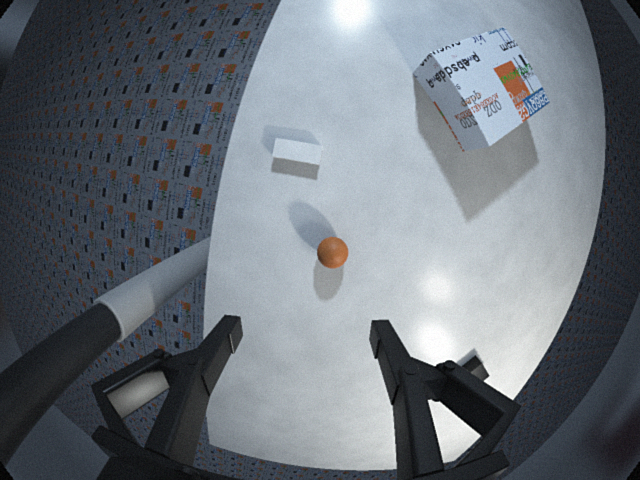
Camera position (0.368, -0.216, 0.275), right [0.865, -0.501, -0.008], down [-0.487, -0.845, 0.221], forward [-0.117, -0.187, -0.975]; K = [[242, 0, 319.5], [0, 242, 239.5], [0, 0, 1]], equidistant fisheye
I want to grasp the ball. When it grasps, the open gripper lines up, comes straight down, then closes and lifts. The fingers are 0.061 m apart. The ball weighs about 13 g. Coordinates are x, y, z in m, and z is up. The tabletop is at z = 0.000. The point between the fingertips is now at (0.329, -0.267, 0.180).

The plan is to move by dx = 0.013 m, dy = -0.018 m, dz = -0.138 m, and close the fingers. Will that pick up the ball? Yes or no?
No
